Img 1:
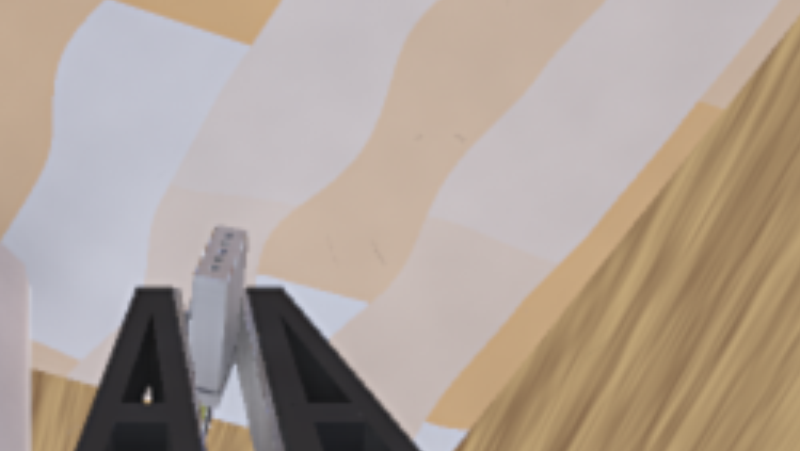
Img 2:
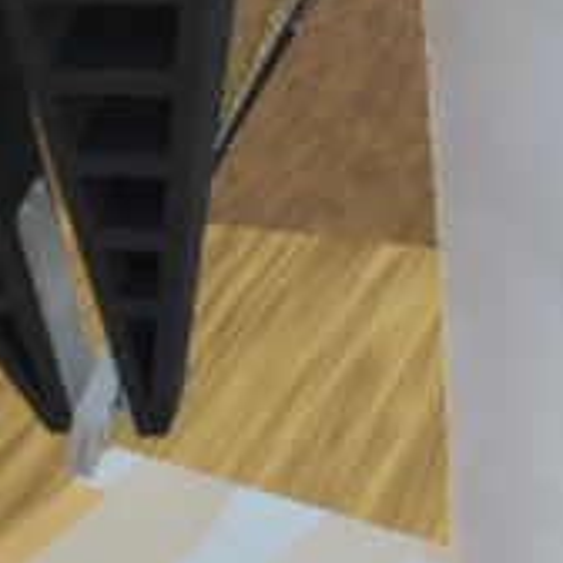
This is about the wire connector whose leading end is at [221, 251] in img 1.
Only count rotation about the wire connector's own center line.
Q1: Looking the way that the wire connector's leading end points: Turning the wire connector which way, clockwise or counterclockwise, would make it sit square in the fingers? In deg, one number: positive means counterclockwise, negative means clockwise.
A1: -20

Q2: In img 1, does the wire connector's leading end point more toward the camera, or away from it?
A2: toward
